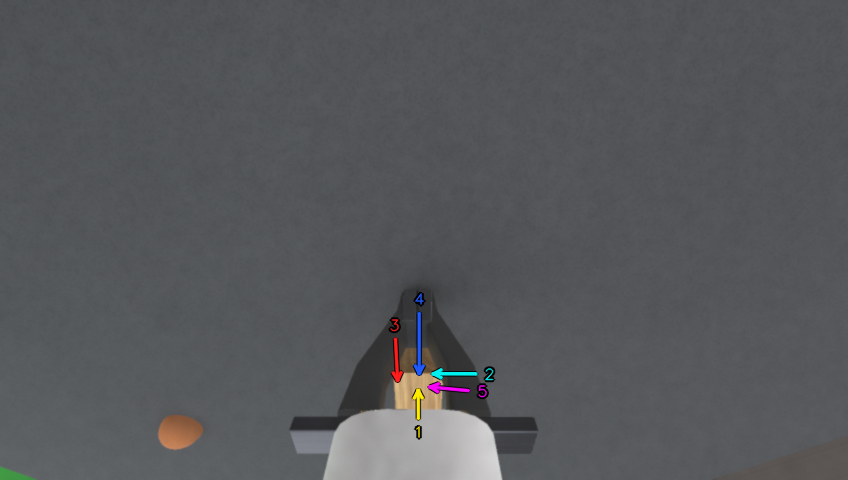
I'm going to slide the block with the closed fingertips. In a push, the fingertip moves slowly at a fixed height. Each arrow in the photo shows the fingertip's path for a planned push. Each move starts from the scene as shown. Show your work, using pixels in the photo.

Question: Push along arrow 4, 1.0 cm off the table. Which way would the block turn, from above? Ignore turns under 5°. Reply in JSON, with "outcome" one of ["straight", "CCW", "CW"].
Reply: Center of mass: [418, 380]
Path: [419, 313] to [419, 373]
The line of the push goes through the center of mass.
That leaves almost no lever to turn it.
Answer: {"outcome": "straight"}

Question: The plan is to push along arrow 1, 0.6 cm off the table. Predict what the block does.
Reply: Center of mass: [418, 380]
Path: [418, 418] to [418, 390]
The line of the push goes through the center of mass.
That leaves almost no lever to turn it.
Answer: It slides along with almost no turn.
